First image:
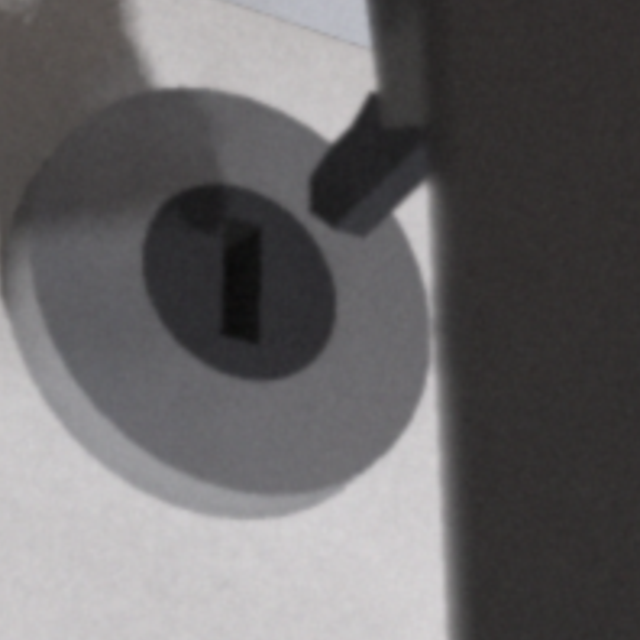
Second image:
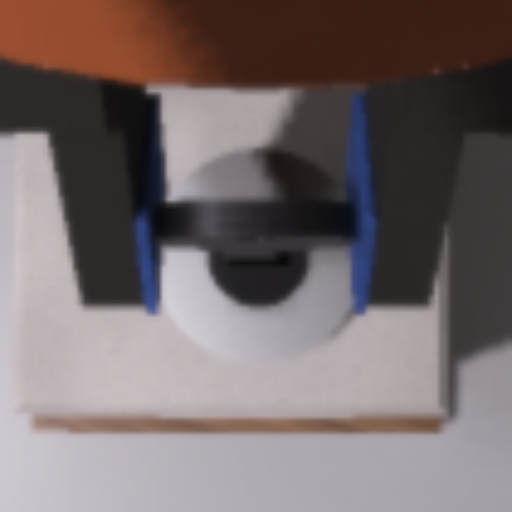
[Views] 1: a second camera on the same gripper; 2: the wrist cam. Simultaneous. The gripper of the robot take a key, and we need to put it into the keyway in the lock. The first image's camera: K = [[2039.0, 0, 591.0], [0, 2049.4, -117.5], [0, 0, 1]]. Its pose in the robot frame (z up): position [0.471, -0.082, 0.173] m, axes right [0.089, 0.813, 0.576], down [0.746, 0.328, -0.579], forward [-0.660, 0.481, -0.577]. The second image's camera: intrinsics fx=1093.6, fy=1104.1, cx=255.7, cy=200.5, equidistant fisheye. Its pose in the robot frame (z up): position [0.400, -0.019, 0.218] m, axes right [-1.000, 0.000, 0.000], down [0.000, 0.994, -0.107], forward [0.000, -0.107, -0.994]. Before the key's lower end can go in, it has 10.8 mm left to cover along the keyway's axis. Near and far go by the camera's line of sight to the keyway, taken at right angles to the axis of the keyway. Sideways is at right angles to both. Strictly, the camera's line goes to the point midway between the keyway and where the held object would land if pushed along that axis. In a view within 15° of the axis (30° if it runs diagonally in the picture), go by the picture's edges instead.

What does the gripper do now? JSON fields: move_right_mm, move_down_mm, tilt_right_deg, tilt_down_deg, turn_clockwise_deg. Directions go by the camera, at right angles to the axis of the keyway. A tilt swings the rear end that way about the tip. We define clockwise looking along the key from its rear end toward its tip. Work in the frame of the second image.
{"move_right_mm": 0.0, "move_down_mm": 0.0, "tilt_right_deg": 1, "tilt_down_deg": 0, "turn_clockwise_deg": 0}
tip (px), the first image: x=324, y=199
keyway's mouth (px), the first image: x=241, y=279
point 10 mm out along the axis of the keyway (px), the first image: x=317, y=205
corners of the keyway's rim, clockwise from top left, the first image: x=224, y=216, x=262, y=226, x=259, y=345, x=220, y=336
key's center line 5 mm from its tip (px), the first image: x=364, y=159
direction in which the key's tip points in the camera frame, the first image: [-0.57, 0.57, 0.59]
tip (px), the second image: x=259, y=250
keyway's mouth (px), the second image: x=258, y=255
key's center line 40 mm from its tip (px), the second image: x=255, y=221
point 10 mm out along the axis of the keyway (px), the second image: x=258, y=250
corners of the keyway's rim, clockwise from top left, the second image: x=226, y=244, x=291, y=244, x=291, y=265, x=226, y=265
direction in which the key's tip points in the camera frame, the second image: [0.01, 0.11, 0.99]
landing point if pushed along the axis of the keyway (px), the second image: x=258, y=255
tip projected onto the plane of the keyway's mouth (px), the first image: x=242, y=279
